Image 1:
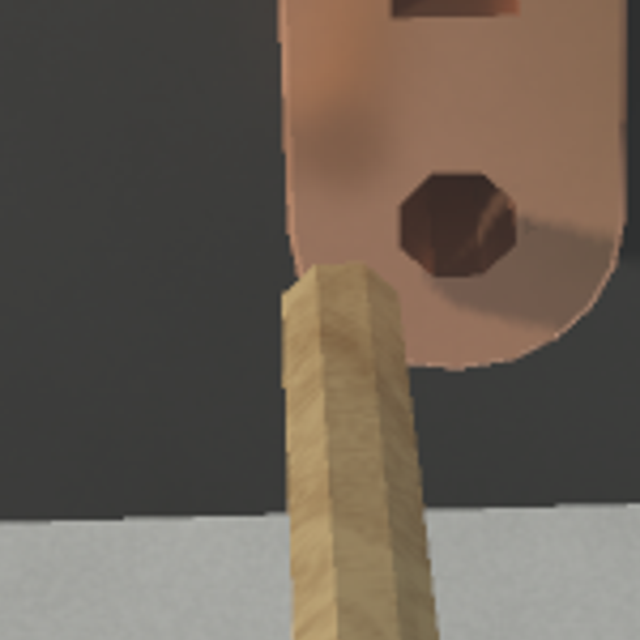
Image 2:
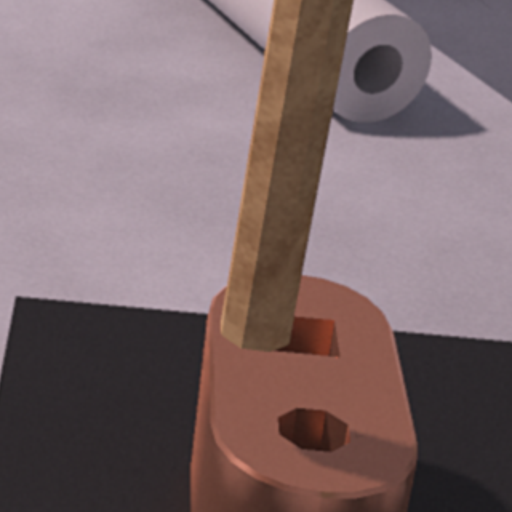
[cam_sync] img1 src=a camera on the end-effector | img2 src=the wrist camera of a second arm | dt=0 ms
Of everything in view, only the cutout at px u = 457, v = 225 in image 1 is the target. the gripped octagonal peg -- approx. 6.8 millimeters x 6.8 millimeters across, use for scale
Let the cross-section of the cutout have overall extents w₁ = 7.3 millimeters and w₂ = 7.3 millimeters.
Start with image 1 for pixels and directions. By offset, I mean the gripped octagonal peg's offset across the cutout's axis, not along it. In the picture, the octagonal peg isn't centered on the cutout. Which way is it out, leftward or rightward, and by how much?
Leftward, 7.3 mm
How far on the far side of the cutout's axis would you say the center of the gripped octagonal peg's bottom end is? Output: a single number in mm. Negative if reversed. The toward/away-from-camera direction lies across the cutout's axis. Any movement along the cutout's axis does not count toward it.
-0.3
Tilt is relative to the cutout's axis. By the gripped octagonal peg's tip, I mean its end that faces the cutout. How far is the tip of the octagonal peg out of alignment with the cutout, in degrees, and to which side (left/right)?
2 degrees, left
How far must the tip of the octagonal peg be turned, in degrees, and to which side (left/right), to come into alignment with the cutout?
2 degrees, right
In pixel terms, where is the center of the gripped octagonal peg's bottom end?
(340,314)
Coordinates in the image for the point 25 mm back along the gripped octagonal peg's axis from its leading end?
(359,561)
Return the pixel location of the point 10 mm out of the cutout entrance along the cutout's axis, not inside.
(464,302)
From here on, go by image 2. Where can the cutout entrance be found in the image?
(313,429)
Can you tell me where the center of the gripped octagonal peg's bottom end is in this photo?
(254,332)
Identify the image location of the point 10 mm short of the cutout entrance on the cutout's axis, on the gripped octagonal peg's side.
(326,350)
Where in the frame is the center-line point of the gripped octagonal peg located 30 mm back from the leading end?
(301,64)
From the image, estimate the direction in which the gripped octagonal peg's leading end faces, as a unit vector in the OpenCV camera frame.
[-0.05, 0.89, 0.46]
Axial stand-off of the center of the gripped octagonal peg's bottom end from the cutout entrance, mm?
11.3 mm
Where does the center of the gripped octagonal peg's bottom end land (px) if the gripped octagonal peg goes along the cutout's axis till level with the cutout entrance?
(243,421)
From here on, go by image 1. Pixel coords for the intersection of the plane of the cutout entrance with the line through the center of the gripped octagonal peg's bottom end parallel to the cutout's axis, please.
(340,226)
